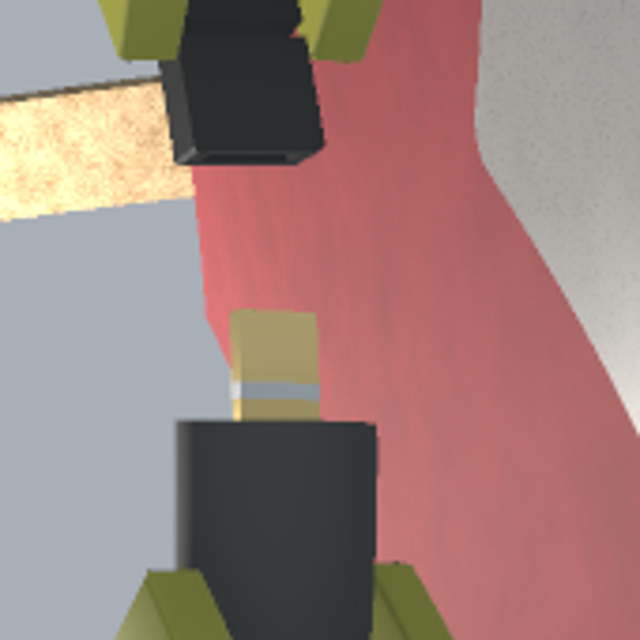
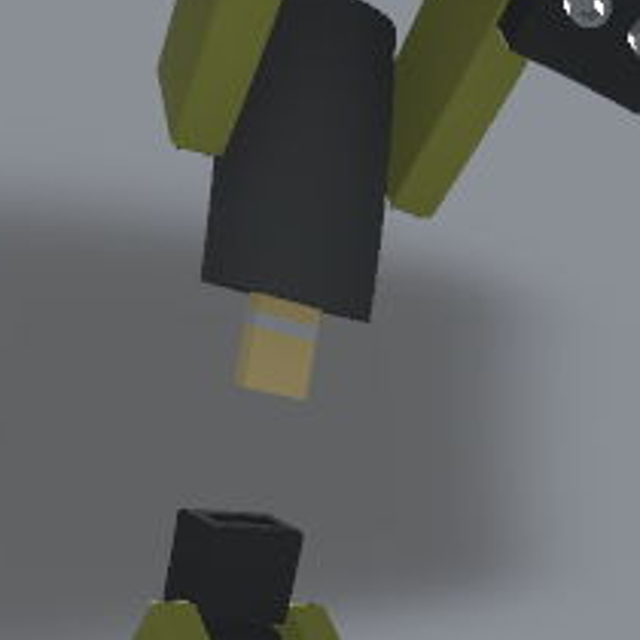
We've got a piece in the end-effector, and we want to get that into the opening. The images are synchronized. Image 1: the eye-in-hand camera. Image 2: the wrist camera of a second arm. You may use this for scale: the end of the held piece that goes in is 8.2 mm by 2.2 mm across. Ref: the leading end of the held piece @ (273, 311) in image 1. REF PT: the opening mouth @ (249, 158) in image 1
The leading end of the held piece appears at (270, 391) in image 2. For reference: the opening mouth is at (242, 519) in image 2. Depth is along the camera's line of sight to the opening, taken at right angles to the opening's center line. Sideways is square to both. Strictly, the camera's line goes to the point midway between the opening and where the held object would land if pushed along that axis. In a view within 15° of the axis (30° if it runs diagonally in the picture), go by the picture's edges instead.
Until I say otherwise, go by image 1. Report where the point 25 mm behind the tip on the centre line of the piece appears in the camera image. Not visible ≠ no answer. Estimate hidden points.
(274, 585)

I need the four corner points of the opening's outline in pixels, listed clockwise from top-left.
(199, 162), (209, 155), (299, 154), (287, 161)

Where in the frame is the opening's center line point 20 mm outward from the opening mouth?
(273, 370)

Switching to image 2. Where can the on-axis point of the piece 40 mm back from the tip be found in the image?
(309, 33)

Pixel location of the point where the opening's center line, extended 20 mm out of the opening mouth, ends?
(266, 341)

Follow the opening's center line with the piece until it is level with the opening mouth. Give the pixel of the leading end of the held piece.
(250, 523)

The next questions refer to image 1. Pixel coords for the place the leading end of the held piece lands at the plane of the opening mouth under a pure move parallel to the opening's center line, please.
(253, 154)

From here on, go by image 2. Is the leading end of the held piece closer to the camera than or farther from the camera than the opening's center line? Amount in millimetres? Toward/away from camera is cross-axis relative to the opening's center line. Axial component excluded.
Closer, 1 mm

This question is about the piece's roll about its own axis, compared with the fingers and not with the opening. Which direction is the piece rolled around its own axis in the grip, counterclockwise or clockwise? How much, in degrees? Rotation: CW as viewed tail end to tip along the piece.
Counterclockwise, 11 deg

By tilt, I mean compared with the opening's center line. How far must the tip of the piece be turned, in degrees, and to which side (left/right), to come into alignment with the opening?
4 degrees, right
